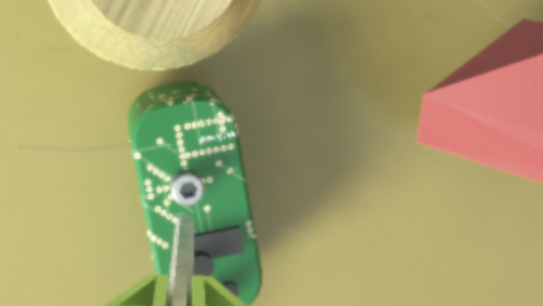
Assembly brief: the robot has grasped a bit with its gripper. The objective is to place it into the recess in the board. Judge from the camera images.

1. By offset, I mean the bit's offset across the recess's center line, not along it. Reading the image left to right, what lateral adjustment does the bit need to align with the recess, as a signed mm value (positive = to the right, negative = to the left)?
+2.9 mm
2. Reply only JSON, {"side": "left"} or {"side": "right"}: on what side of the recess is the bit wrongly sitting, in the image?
{"side": "left"}
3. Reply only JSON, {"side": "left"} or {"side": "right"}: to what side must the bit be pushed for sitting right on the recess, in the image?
{"side": "right"}
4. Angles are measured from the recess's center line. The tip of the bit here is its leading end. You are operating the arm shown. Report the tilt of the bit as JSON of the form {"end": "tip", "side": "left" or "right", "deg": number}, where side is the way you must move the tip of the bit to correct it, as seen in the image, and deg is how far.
{"end": "tip", "side": "left", "deg": 4}
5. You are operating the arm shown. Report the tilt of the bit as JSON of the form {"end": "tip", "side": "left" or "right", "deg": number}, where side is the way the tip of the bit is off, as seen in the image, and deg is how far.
{"end": "tip", "side": "right", "deg": 4}
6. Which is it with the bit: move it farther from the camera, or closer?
Move it farther from the camera, 2.7 mm.
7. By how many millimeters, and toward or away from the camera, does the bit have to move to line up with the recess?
2.7 mm away from the camera.
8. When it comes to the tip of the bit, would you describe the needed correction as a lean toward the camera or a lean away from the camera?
Toward
